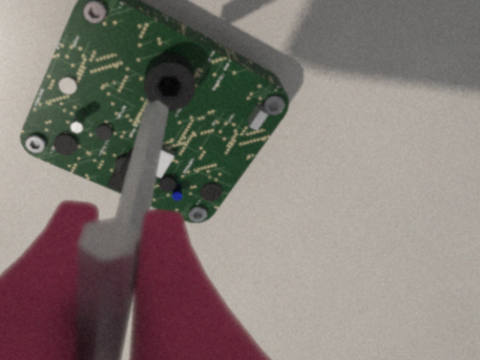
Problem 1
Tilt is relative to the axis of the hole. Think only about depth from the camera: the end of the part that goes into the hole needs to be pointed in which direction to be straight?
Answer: Away from the camera

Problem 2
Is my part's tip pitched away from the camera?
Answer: No.

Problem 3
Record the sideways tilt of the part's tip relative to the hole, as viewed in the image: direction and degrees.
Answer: Right, 6°

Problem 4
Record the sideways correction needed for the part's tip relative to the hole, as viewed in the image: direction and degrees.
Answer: Left, 6°

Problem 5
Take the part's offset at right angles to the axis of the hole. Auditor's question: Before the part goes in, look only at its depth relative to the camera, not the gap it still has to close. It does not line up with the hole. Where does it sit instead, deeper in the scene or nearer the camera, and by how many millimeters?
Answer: Nearer the camera, 1.5 mm

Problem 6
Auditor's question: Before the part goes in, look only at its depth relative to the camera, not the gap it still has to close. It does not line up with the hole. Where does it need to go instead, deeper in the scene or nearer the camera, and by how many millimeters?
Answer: Deeper in the scene, 1.5 mm

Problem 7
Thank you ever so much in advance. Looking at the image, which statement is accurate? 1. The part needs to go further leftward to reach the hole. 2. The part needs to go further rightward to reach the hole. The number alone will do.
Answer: 2

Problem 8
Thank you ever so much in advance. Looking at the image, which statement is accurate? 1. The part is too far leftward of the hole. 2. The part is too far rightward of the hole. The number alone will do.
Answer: 1

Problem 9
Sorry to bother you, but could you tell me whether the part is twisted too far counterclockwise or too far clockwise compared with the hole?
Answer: Counterclockwise

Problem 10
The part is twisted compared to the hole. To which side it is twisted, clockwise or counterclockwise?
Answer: Counterclockwise

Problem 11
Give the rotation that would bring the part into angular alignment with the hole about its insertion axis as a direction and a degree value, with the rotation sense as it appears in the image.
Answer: clockwise 20 deg
